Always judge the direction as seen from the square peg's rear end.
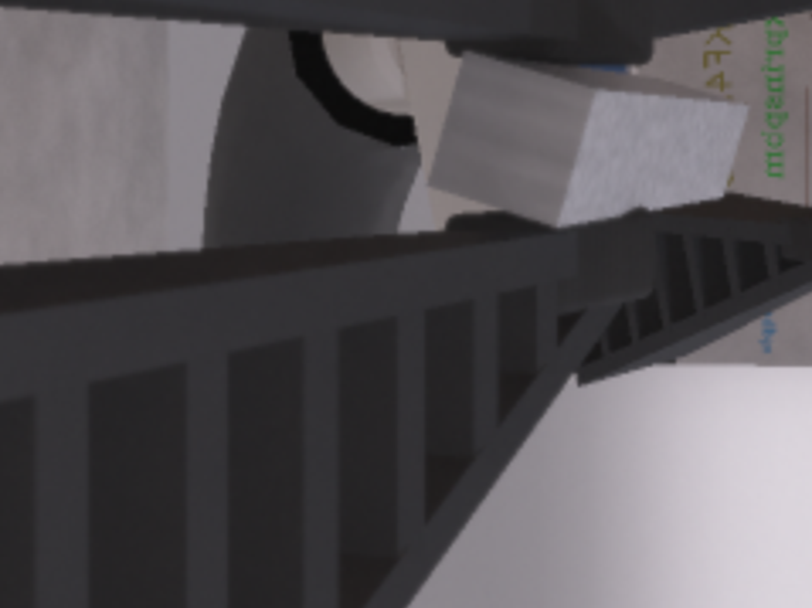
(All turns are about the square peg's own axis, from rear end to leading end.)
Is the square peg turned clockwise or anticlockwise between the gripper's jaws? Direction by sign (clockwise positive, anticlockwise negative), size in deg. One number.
+16
